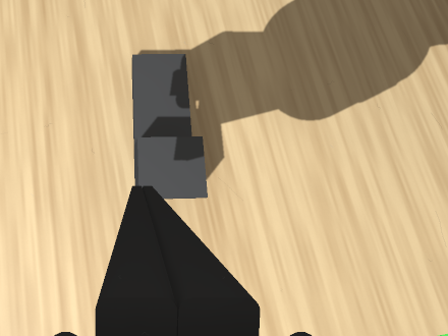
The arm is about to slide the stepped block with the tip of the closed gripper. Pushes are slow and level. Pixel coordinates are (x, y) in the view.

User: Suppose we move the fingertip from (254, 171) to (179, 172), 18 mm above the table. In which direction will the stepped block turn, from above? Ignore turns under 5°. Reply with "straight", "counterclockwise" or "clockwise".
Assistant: clockwise
